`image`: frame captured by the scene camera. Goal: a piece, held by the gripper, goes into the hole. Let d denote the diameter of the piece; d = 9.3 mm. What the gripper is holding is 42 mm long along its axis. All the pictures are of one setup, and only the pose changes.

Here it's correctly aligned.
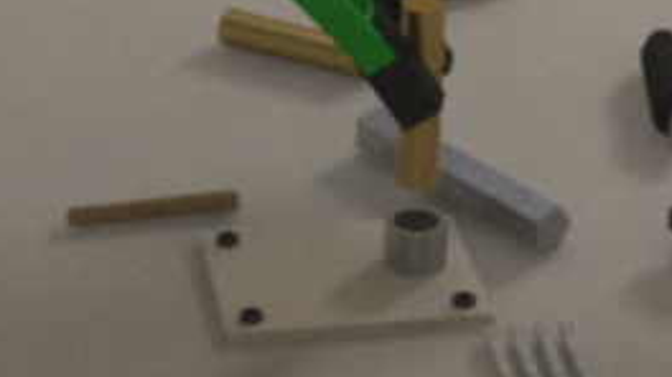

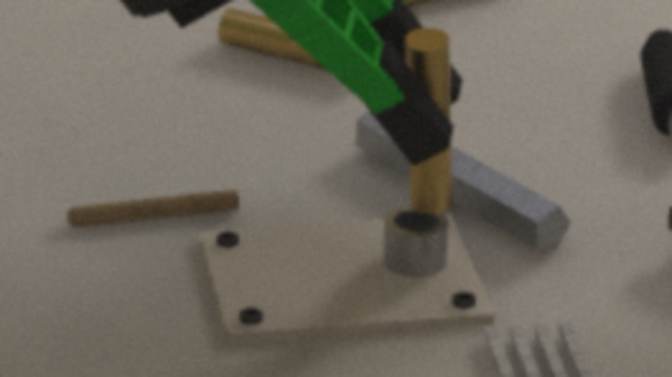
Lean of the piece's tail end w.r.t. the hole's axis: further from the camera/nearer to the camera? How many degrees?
Nearer, 7.2 deg

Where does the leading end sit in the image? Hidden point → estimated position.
(431, 201)

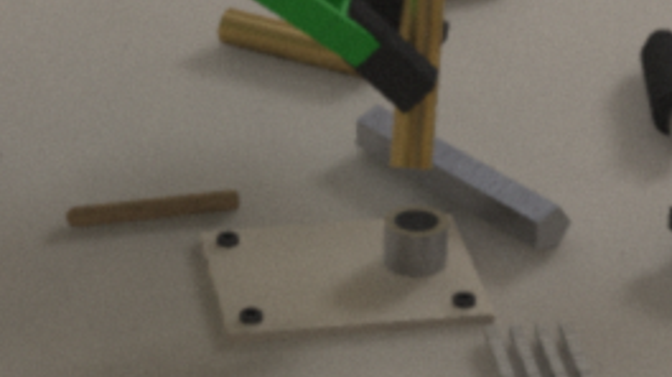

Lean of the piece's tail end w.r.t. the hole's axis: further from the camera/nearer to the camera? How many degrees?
Further, 28.3 deg

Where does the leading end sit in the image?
(410, 168)

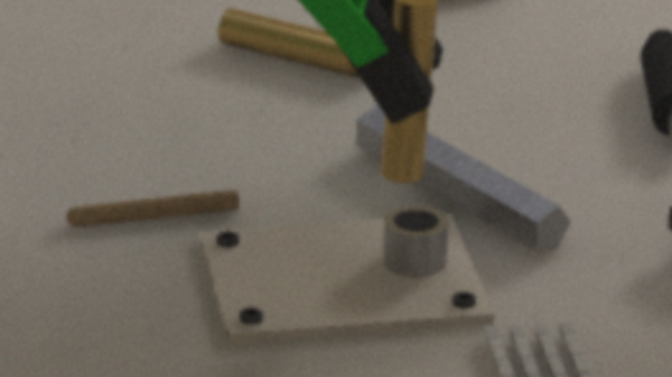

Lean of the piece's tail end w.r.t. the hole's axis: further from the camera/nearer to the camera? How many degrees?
Nearer, 0.4 deg

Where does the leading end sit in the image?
(402, 172)

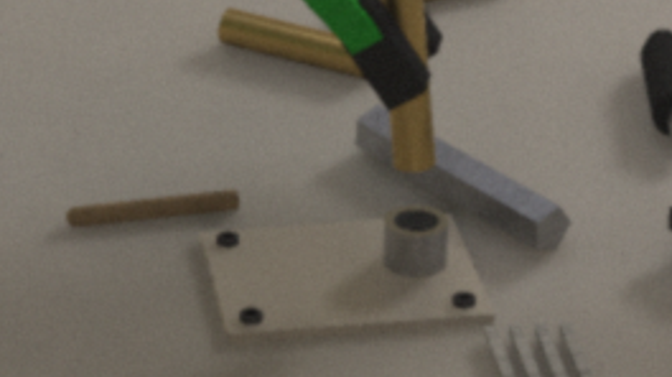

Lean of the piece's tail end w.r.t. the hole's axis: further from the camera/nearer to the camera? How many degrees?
Further, 2.6 deg

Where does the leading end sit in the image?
(414, 163)

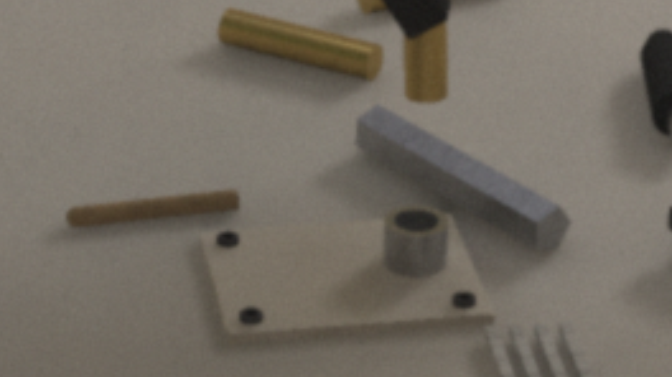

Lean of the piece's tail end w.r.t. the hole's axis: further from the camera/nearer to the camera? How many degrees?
Further, 2.2 deg

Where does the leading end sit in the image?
(426, 94)

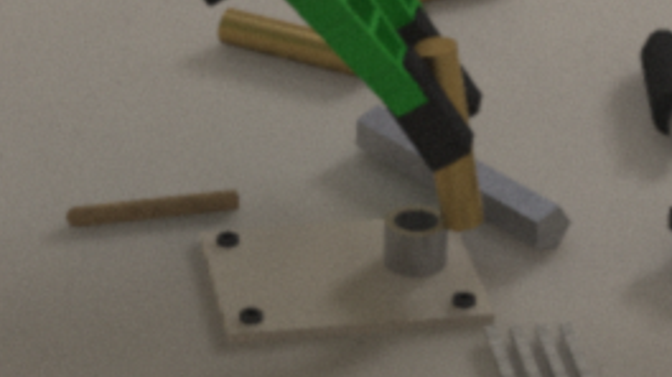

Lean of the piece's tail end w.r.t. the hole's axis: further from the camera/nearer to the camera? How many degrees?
Further, 0.9 deg

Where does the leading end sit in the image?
(463, 221)

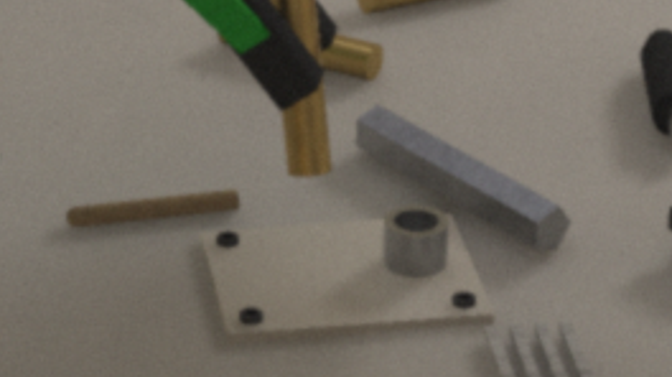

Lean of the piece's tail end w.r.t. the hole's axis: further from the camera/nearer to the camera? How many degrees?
Further, 13.5 deg

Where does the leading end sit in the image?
(310, 171)
